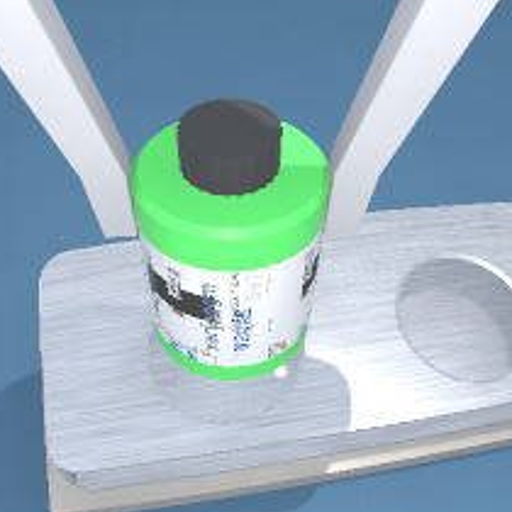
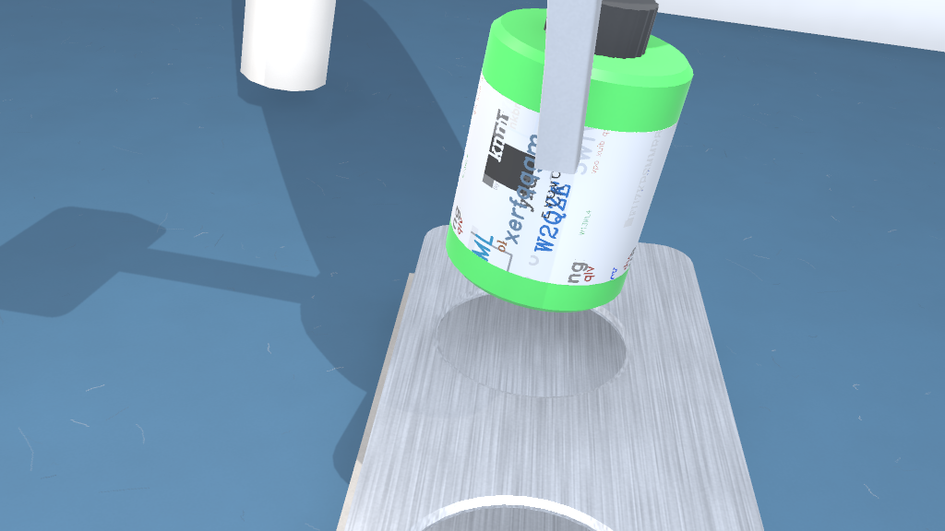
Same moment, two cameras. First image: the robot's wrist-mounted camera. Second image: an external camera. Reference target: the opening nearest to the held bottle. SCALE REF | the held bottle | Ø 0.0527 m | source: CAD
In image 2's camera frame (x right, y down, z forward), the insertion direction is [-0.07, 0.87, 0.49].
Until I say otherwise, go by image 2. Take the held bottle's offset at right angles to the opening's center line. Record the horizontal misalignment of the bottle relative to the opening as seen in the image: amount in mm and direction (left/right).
2.0 mm left
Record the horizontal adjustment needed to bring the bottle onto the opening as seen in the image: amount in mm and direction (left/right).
2.0 mm right
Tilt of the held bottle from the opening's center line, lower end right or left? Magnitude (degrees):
left, 7°
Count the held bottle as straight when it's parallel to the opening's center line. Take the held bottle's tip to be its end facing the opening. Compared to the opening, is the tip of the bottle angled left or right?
Left.
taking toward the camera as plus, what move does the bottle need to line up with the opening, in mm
-2.3 mm
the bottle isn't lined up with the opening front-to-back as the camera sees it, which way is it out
forward, toward the camera
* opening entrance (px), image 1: [223, 347]
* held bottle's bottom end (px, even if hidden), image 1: [231, 317]
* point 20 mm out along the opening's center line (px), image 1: [223, 322]
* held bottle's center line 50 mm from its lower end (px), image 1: [230, 211]
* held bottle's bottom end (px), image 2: [533, 264]
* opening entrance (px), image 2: [531, 335]
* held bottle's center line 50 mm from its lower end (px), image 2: [577, 104]
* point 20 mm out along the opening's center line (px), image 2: [538, 279]
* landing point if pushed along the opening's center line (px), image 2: [524, 339]
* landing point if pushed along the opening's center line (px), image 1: [230, 352]
